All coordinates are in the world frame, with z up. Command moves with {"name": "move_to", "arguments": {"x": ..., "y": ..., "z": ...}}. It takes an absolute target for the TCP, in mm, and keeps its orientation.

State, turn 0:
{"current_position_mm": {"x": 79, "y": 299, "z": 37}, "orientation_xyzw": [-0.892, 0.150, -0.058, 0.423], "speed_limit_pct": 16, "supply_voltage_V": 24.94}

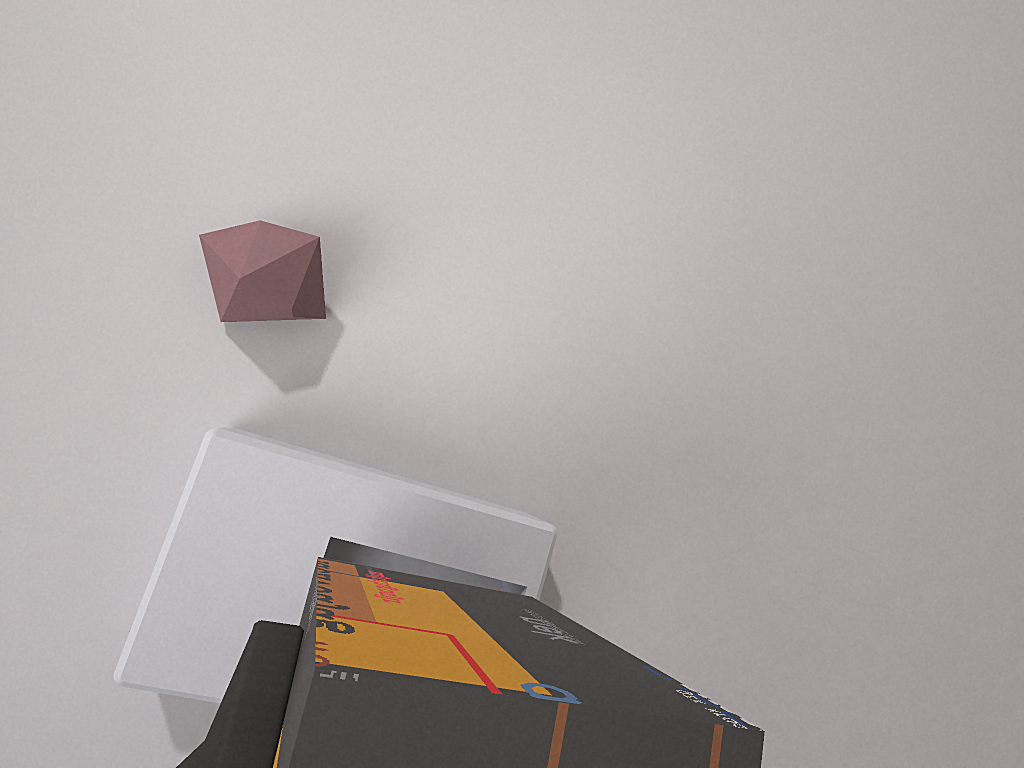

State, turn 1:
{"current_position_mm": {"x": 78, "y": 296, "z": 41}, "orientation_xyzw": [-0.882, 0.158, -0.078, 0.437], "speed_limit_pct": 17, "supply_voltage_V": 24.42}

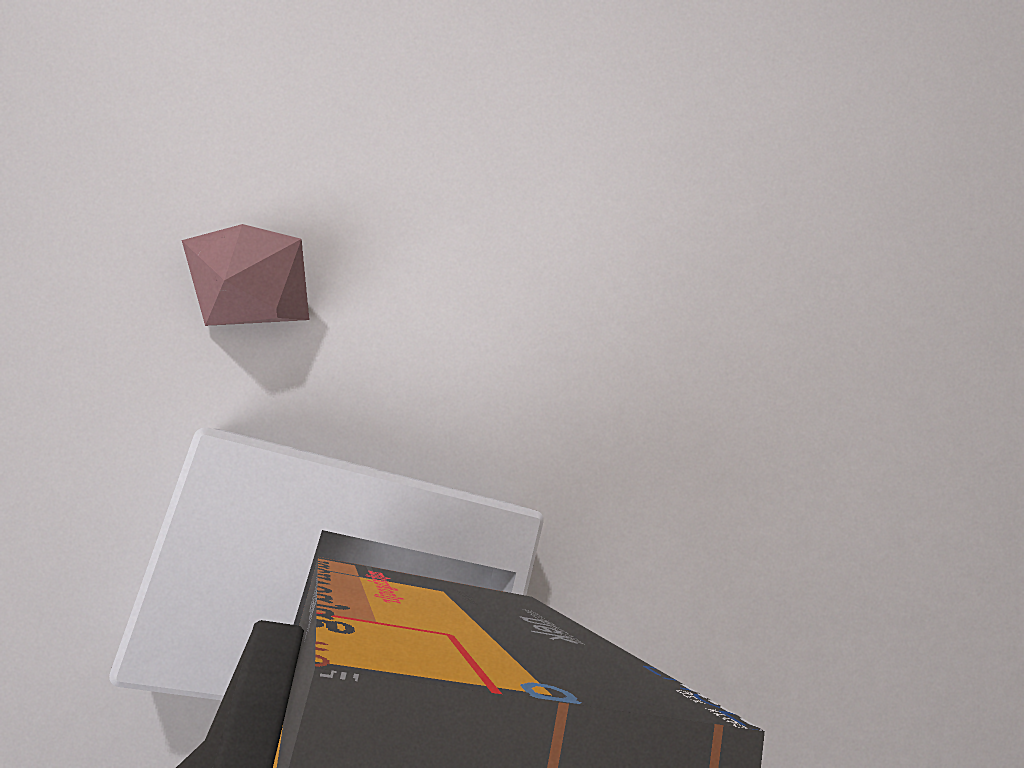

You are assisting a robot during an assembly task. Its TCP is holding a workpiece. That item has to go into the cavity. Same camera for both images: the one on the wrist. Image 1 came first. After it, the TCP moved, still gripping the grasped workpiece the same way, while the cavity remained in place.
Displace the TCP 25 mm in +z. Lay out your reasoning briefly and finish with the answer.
Now at {"x": 78, "y": 296, "z": 41}
Move by {"x": 0, "y": 0, "z": 25}
x: 78 + 0 = 78
y: 296 + 0 = 296
z: 41 + 25 = 66
So: {"name": "move_to", "arguments": {"x": 78, "y": 296, "z": 66}}
